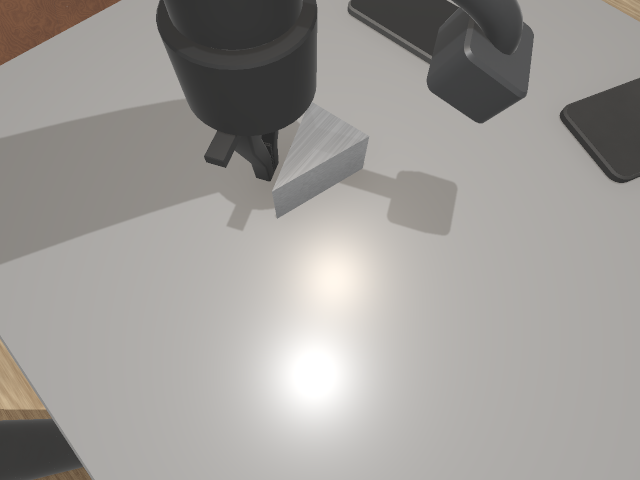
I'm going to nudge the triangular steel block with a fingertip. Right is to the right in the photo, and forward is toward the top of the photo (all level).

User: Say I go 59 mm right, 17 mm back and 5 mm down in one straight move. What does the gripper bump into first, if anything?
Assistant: The triangular steel block
